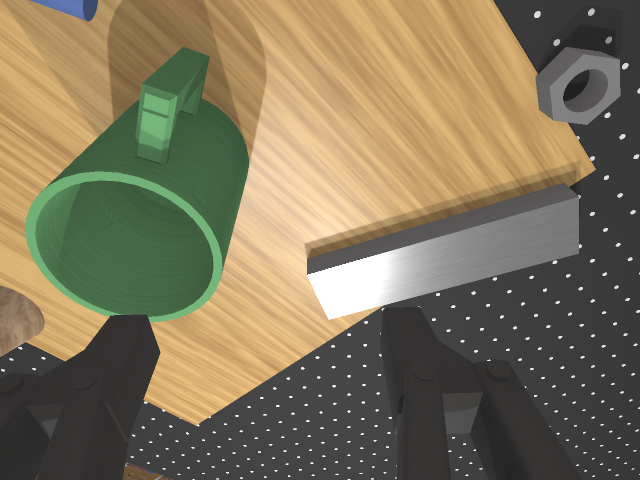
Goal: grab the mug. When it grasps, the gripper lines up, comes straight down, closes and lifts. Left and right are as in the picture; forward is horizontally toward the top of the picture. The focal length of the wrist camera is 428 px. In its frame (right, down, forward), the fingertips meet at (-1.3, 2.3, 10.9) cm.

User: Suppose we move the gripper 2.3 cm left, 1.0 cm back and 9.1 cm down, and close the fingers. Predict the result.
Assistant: It's held firmly, and lifts cleanly.

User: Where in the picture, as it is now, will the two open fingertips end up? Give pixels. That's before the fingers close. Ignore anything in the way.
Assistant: (167, 193) and (298, 190)
